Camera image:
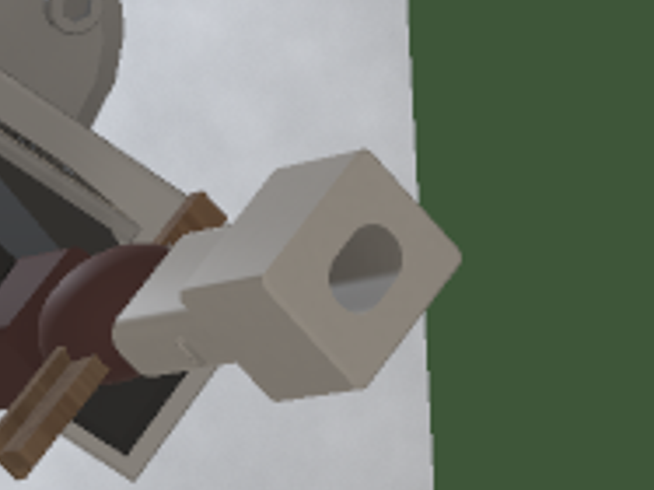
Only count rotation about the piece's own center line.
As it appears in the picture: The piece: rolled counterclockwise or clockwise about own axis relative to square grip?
Clockwise
